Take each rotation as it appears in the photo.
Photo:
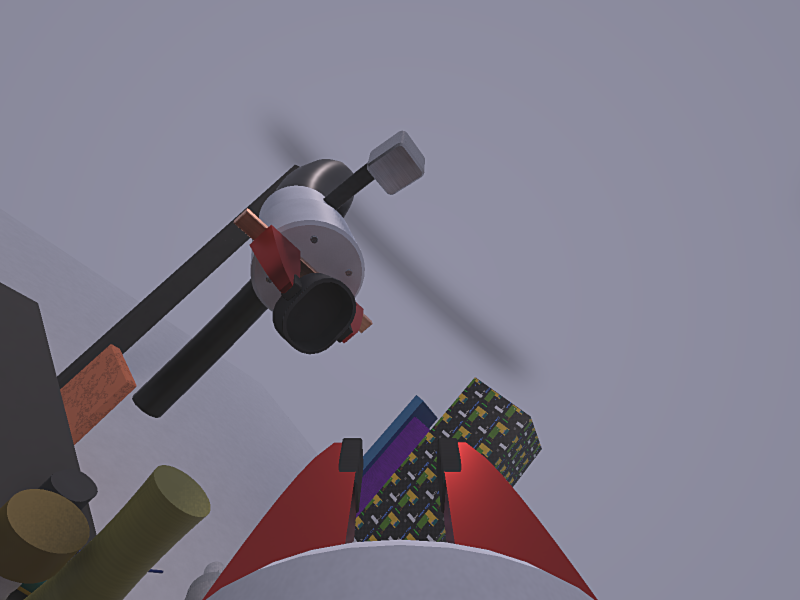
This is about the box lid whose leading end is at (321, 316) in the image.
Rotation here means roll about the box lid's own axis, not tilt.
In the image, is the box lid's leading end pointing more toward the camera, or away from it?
toward
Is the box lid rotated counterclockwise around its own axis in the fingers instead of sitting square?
no
